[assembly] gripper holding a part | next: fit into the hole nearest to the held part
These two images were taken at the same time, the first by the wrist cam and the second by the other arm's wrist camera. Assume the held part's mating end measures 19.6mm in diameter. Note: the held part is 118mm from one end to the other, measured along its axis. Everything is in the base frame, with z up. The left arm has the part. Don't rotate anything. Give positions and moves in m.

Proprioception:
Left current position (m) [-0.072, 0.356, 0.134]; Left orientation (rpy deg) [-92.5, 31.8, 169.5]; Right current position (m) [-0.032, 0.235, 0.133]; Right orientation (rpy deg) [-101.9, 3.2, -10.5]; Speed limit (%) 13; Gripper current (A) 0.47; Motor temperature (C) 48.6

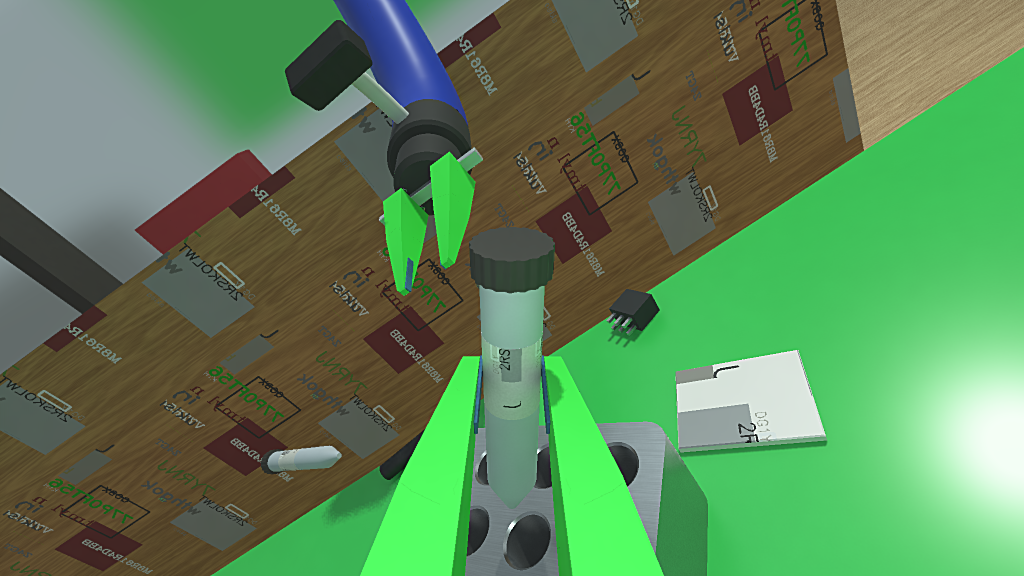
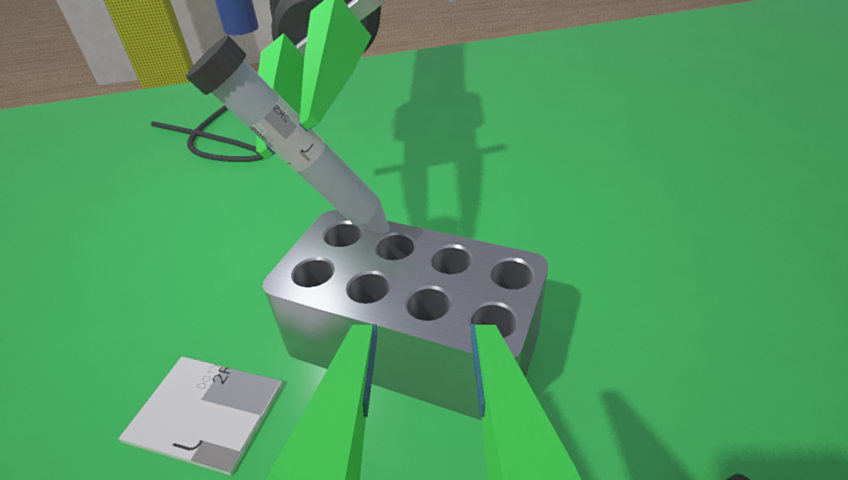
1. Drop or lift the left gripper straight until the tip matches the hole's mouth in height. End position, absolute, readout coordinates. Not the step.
[-0.072, 0.356, 0.117]

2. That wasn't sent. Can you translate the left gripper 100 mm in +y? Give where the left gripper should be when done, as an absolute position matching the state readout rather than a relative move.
[-0.072, 0.456, 0.134]
